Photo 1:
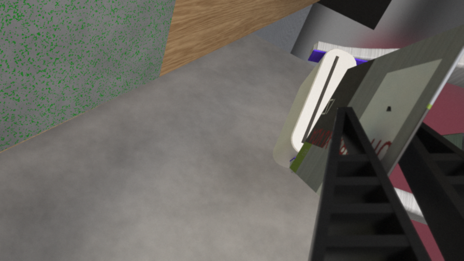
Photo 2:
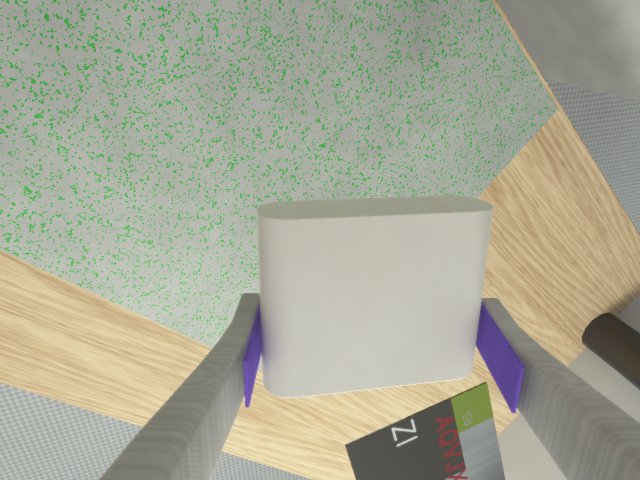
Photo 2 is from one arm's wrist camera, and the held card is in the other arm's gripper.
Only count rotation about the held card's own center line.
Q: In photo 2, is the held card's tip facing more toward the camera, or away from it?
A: toward
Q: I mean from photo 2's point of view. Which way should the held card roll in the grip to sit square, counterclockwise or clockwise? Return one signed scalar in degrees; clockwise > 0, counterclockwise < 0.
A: +30
